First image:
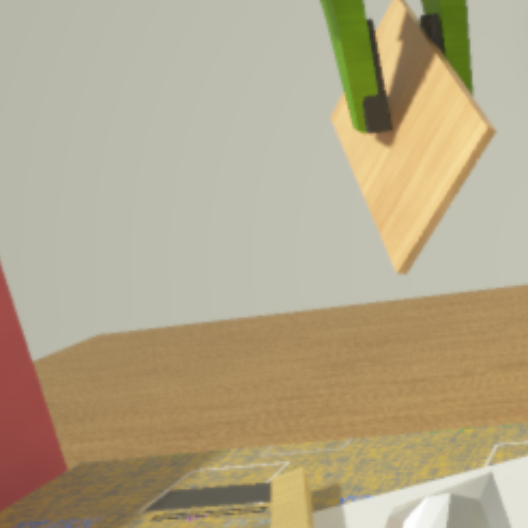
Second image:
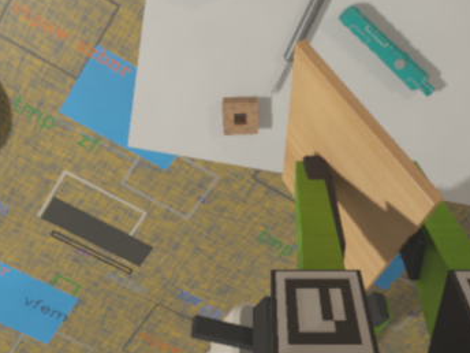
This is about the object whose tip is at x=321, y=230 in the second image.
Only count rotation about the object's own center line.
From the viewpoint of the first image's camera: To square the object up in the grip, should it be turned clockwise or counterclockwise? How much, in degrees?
counterclockwise, 31°
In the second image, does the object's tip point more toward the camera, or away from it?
away
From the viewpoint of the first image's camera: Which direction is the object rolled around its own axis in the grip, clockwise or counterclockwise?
clockwise
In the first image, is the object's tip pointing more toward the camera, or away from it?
toward
